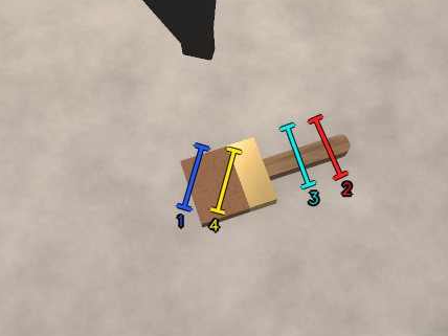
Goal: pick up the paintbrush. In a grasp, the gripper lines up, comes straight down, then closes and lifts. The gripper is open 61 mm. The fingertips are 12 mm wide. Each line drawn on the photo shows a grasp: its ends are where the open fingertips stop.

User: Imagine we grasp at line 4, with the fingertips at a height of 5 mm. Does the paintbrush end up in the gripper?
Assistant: No
